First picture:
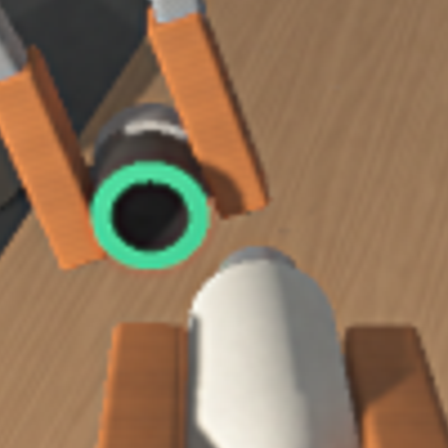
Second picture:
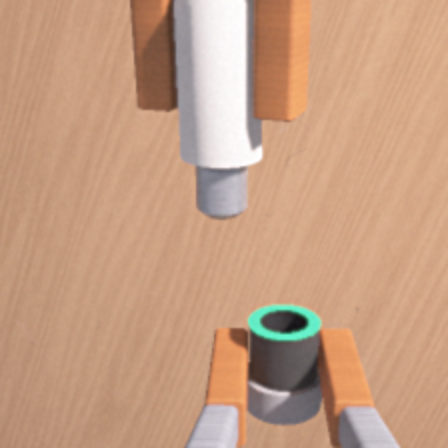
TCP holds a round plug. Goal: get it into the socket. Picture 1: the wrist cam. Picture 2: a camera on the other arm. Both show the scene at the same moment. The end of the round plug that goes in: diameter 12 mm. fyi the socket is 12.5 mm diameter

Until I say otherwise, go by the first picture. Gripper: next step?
Tilt the round plug's tail end 2° to the far side, pivoting on its tip. Move the round plug 15.2 mm left and 2.5 mm to the far side. Then push it straight in.
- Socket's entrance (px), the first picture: (149, 216)
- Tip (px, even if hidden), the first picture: (257, 281)
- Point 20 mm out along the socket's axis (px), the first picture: (147, 275)
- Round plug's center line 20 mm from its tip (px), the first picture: (263, 349)
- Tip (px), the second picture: (222, 213)
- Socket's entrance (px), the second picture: (284, 321)
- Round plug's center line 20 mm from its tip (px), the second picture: (220, 129)
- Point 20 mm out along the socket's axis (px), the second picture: (286, 247)
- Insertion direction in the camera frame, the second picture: [0.01, 0.92, 0.39]
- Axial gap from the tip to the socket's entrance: 28.0 mm
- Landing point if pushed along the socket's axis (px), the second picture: (224, 317)
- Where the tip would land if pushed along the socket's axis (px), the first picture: (246, 198)
